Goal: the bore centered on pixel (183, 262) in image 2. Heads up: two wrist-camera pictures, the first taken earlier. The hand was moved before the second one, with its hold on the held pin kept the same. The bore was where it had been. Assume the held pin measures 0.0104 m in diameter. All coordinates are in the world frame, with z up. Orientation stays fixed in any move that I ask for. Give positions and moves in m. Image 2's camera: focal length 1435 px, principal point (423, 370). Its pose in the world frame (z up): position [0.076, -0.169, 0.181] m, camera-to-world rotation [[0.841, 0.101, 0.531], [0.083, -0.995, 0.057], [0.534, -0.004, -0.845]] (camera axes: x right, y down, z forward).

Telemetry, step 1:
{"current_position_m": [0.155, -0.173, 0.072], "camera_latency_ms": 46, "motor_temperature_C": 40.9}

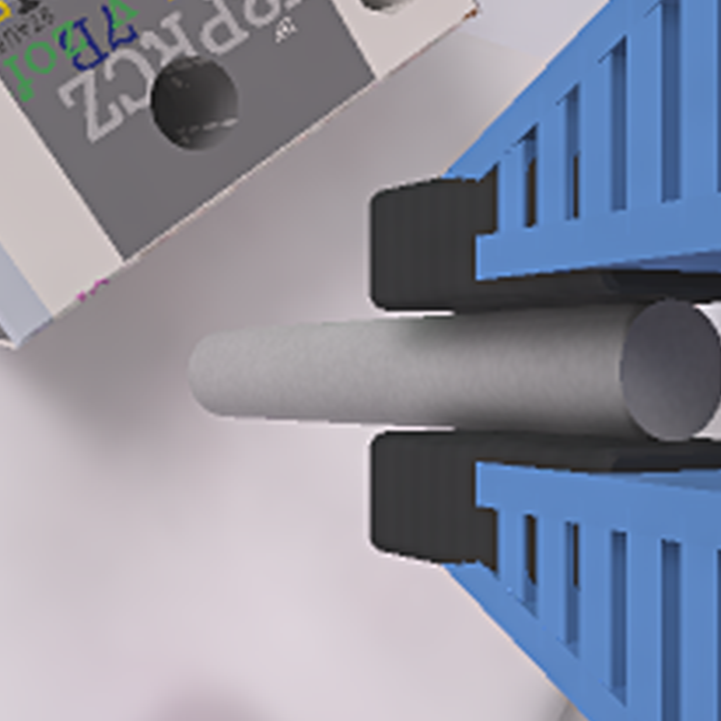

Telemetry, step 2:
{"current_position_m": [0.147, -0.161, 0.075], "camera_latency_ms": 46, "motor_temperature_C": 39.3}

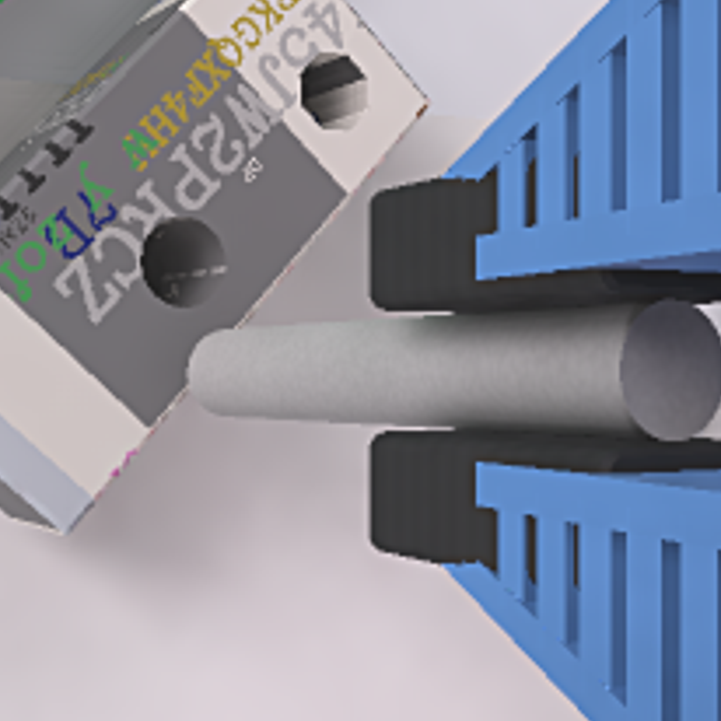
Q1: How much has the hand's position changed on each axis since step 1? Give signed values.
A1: [-0.008, 0.012, 0.003]
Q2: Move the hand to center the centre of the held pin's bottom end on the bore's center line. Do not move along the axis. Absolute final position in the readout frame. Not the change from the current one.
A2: [0.141, -0.148, 0.075]
